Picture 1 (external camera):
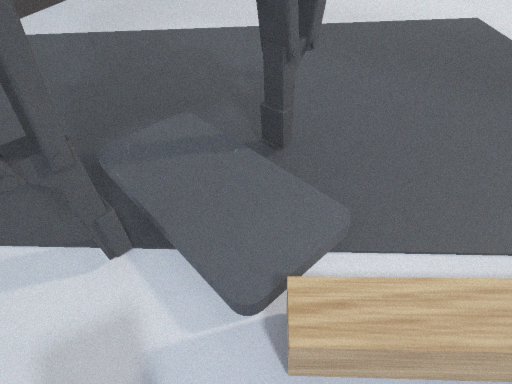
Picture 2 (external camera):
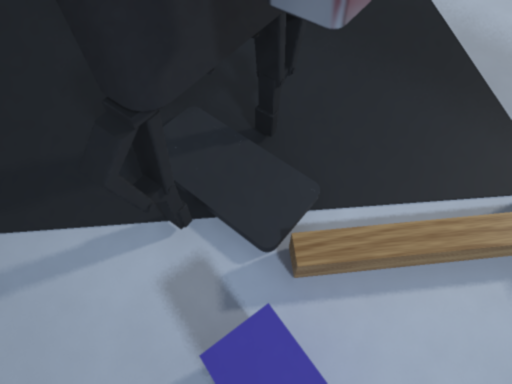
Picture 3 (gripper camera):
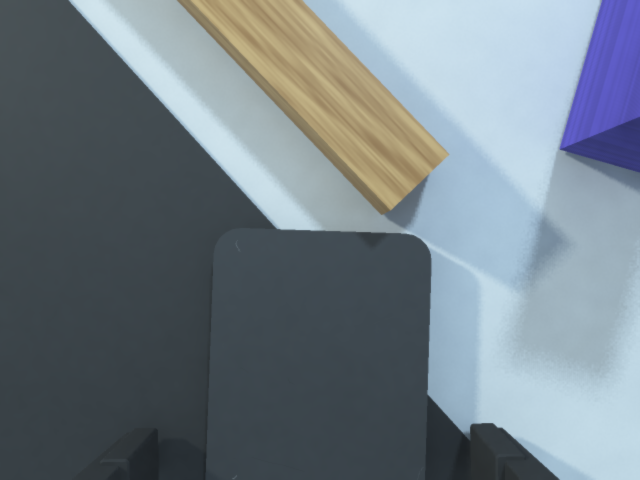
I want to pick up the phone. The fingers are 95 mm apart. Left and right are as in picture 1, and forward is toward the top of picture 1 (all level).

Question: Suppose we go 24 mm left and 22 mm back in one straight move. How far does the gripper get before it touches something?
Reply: About 16 mm
